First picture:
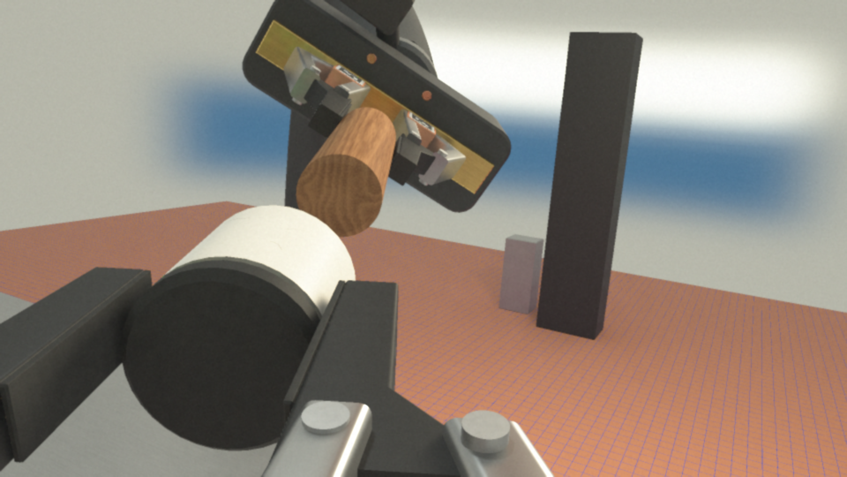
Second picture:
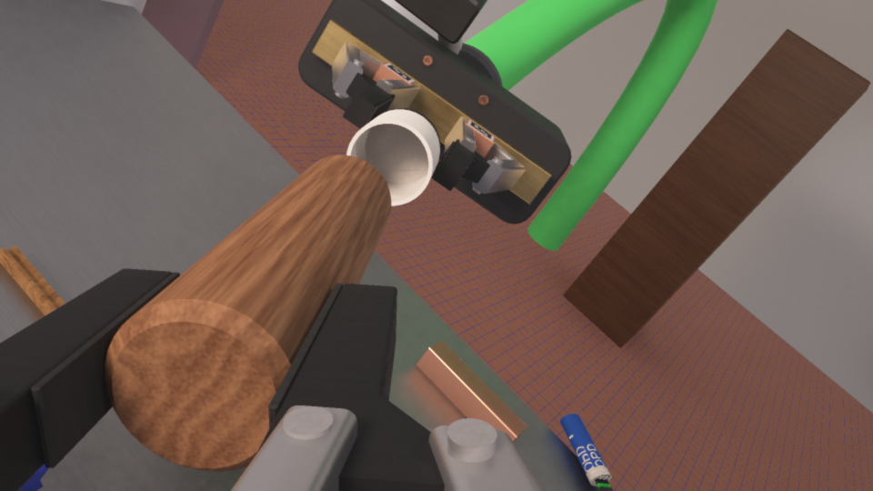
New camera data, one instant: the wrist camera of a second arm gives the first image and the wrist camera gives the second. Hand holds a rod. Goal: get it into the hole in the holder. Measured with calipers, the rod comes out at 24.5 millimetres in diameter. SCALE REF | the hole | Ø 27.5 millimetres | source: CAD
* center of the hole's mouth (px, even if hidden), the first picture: [278, 280]
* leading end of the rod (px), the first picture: [338, 198]
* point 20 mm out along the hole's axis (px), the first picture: [300, 246]
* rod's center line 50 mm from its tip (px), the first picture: [356, 159]
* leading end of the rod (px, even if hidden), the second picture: [345, 200]
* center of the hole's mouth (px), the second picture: [389, 163]
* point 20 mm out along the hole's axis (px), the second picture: [378, 176]
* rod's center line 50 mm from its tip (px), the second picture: [293, 268]
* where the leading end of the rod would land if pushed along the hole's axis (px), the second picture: [384, 157]
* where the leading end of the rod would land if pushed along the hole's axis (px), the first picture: [291, 276]
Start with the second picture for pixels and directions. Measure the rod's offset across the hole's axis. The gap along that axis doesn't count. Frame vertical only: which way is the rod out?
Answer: Toward the top
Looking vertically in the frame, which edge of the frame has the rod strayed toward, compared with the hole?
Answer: The top edge
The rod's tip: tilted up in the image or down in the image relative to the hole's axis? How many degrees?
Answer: down, 0.1°
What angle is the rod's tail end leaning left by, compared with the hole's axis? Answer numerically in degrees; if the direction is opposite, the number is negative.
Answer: -2.0
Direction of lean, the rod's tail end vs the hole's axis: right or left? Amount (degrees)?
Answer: right, 2.0°
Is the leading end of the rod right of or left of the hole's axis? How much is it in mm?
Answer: left, 2 mm
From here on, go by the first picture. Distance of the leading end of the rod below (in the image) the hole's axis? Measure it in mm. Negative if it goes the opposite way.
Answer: -1
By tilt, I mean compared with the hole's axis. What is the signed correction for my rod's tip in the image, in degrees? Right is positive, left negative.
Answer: -1.6°
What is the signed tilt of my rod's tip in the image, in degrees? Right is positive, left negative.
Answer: 1.6°
